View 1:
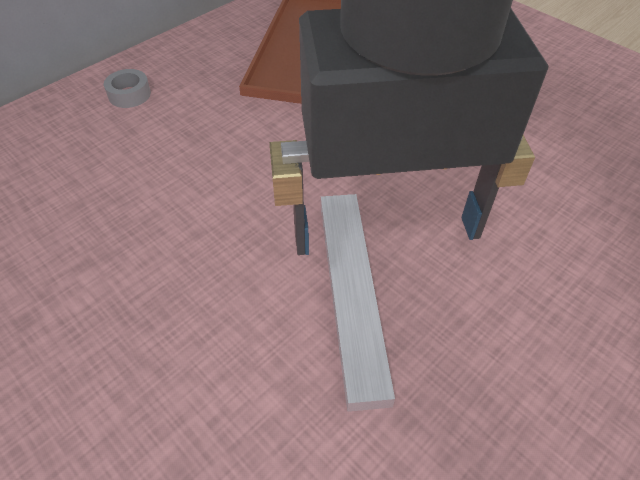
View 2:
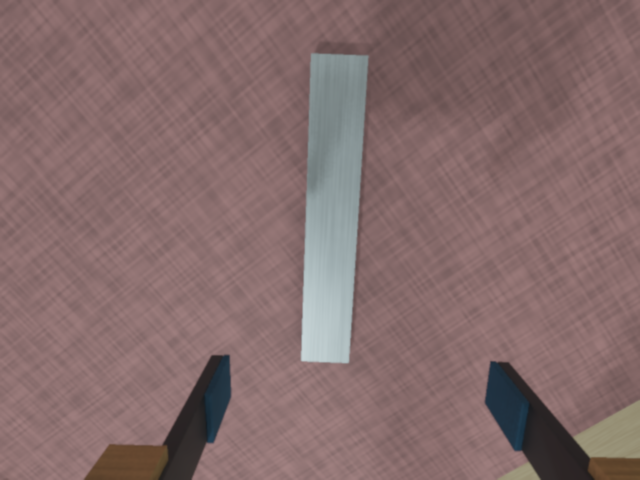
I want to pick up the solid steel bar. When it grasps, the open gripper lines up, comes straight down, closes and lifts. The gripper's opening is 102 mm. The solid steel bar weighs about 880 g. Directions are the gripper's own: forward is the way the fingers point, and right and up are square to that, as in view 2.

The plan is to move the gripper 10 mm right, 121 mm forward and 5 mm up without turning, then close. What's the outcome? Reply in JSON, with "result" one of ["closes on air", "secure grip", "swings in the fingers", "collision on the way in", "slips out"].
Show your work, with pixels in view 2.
Open fingertips: (286, 269) and (431, 273)
Their height above the table: 8 mm
Way in: clear.
The fingers overlap it by 8 mm from their tips.
Width at the pads: 36 mm
Once gripped, the pads press on it about 5° from head-on.
Weight: about 880 g
Center of mass: (331, 220), 36 mm horizontally from the middle of where it's gripped
That's more twist than the pads can resist.
Answer: {"result": "swings in the fingers"}

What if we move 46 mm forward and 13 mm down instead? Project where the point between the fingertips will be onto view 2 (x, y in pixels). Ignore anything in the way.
(350, 348)

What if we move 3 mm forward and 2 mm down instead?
(357, 379)

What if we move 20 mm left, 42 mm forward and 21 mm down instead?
(310, 366)

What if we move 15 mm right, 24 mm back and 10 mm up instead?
(412, 395)
